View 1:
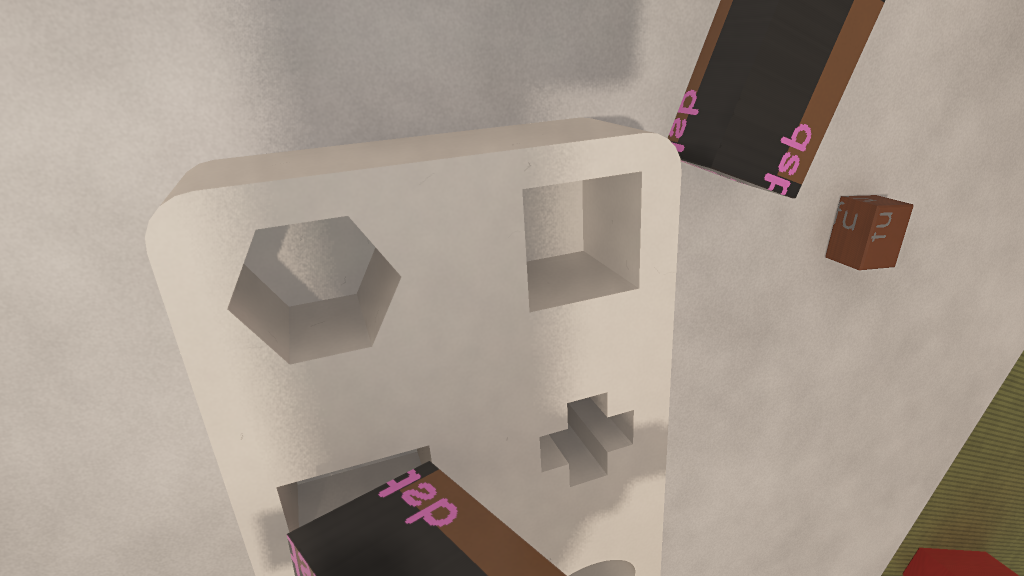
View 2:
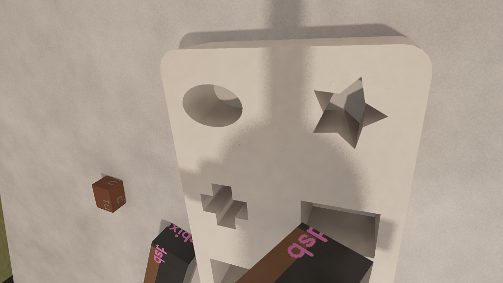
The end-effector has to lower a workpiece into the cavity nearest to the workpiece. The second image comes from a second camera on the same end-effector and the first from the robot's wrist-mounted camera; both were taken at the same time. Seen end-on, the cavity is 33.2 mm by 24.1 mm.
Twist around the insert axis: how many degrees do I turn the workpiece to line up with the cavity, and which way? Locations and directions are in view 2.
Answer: 4°, counterclockwise
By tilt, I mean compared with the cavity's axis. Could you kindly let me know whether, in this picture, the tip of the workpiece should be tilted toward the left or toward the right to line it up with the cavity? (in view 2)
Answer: The tip should be tilted toward the left.
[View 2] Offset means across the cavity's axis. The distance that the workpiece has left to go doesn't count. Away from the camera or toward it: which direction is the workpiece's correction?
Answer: Toward the camera.
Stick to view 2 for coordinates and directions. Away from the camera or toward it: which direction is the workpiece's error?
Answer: Away from the camera.
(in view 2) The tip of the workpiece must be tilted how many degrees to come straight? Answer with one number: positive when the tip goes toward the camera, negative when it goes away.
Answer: -2°
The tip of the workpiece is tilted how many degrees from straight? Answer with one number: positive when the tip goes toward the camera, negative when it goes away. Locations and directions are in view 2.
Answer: +2°
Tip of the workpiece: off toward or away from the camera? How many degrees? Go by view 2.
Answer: Toward, 2°
